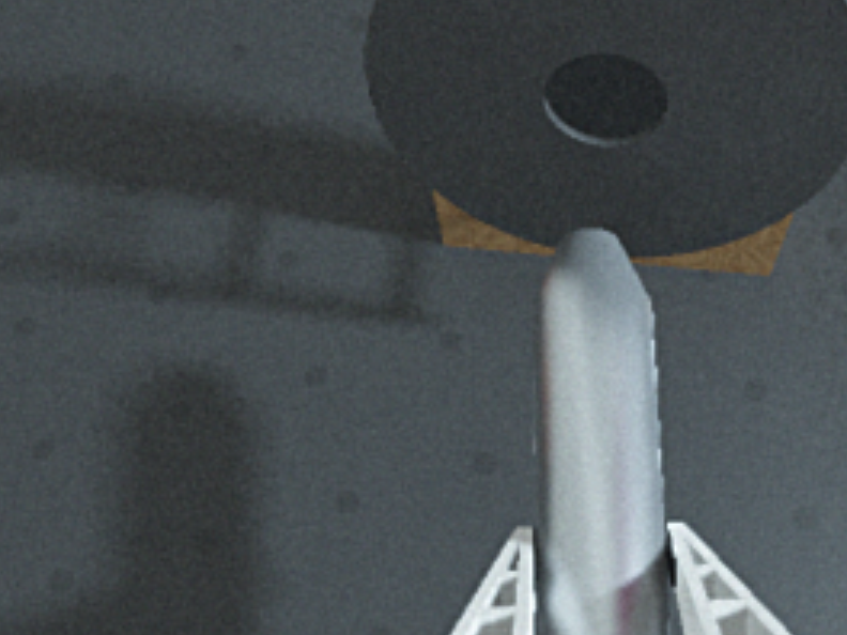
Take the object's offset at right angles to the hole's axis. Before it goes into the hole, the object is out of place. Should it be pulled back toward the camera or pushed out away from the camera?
Pulled back

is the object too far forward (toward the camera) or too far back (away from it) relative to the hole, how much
too far back, 14.1 mm

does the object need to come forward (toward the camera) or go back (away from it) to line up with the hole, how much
forward, 14.1 mm

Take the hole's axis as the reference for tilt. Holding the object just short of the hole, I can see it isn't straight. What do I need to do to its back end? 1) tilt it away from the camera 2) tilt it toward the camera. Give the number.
2

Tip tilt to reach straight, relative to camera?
3° away from the camera.

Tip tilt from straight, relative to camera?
3° toward the camera.

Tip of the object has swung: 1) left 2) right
1

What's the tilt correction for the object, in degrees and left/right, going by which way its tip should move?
8° right

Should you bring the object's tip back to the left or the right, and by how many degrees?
The right, 8°
